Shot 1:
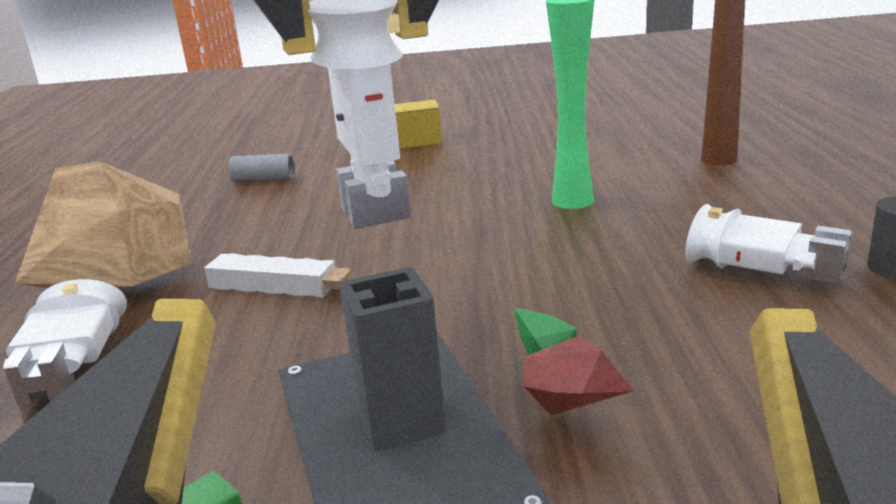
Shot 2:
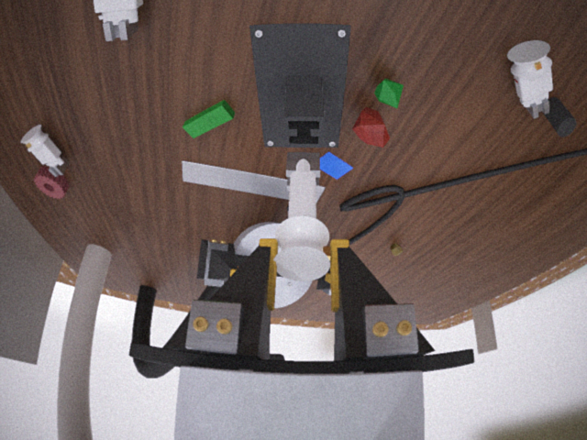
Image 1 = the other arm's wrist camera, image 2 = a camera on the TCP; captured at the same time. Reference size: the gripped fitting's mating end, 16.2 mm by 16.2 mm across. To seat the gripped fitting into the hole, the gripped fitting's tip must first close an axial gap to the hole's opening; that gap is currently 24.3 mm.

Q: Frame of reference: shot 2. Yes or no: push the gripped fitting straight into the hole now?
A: Yes. It's lined up and straight, so push it straight in.
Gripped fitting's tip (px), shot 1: (375, 214)
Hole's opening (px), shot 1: (385, 290)
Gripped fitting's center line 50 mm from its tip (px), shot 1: (353, 34)
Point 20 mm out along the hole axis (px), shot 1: (377, 228)
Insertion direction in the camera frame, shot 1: [0.08, 0.90, 0.42]
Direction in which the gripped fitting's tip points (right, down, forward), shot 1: [0.08, 0.90, 0.42]
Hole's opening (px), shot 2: (303, 132)
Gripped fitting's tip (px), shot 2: (303, 162)
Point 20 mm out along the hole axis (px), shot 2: (303, 157)
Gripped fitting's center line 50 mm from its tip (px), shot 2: (301, 249)
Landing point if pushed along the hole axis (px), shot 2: (303, 132)
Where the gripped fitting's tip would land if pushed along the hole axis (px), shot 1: (385, 290)
